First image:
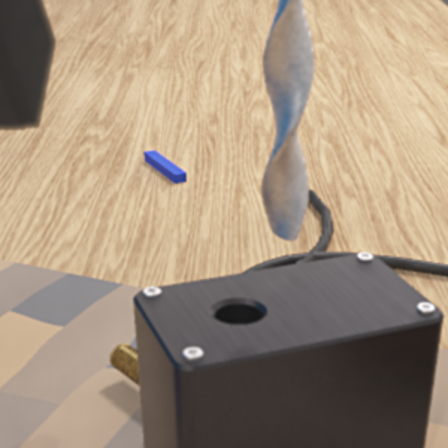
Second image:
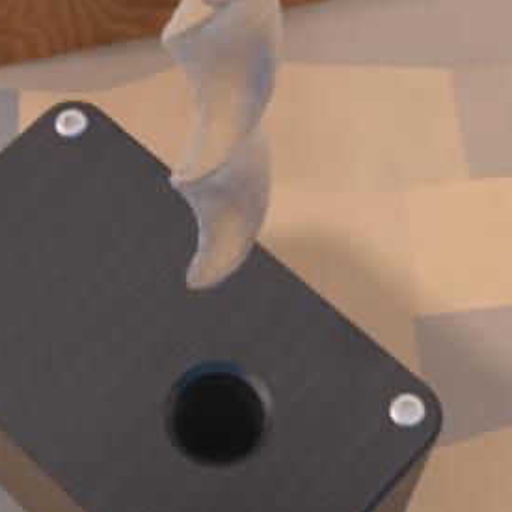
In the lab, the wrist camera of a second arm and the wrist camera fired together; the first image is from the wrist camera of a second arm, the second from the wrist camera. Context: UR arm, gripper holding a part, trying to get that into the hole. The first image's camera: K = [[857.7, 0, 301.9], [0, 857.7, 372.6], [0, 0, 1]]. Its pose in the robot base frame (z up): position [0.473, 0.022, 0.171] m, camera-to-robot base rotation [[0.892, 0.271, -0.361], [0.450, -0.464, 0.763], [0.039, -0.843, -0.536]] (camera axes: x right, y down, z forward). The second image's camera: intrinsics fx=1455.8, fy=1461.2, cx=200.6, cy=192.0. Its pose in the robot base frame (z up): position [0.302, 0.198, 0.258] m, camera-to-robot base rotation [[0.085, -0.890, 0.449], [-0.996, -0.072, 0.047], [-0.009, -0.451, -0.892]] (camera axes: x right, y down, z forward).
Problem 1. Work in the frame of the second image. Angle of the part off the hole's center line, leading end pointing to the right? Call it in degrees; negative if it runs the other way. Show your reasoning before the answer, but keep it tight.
Leading end at (220, 257)
50 mm back along its center line: (221, 51)
If it were straight, that would be at (221, 51)
The difference has a component of 0.0 px to the right
At about 9.96 px/mm, that's 0.0 / 9.96 = 0.0 mm
Its top leans asin(0.0 / 50) = 0° that way
=> 0

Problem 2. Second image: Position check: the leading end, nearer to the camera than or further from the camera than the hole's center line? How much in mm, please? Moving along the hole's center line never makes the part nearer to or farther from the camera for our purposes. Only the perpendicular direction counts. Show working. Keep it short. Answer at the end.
The second image: leading end at (220, 257), hole at (218, 413)
The first image: leading end at (283, 232), hole at (238, 311)
Let g be the gap along the axis, d the offset away from the second image's camera, and s the offset to the right in the second image
s ≈ 0.1 mm
In the second image it looks 20.2 mm out along the axis: 0.31 g + 0.95 d = 20.2
In the first image it looks 20.1 mm out along the axis: 0.88 g - 0.21 d - 0.43 s = 20.1
Solving: g = 25.9 mm, d = 12.8 mm
=> 12.8 mm further
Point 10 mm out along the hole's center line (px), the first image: (238, 278)
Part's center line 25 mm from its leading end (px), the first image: (286, 135)
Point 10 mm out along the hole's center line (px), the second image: (218, 390)
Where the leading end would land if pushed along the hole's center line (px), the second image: (220, 330)
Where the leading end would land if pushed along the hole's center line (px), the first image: (280, 321)
